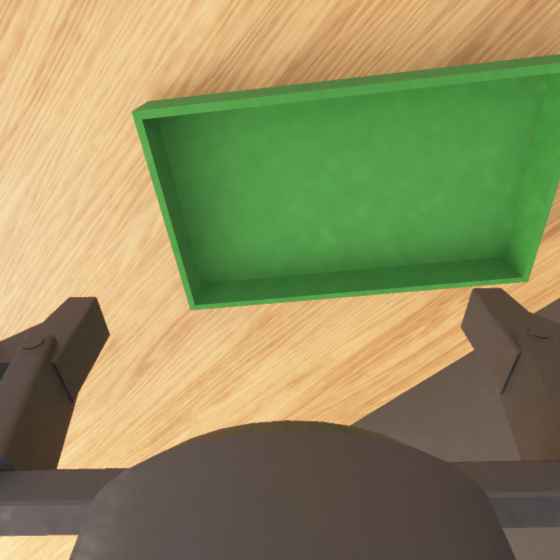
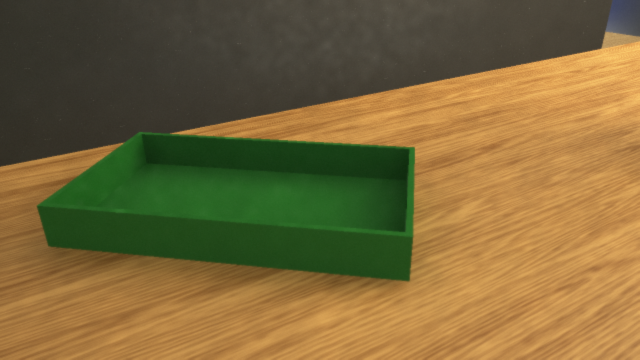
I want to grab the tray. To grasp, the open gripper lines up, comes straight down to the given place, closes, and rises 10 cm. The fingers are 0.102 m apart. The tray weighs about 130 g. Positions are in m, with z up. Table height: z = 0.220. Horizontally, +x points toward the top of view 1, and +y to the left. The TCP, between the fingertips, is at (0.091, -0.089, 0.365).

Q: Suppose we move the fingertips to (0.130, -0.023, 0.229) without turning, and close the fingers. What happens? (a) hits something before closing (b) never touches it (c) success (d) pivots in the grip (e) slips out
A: a

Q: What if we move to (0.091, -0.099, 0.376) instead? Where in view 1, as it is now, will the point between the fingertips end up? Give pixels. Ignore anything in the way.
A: (324, 339)

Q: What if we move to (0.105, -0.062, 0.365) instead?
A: (183, 272)

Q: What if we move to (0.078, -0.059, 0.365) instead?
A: (183, 347)
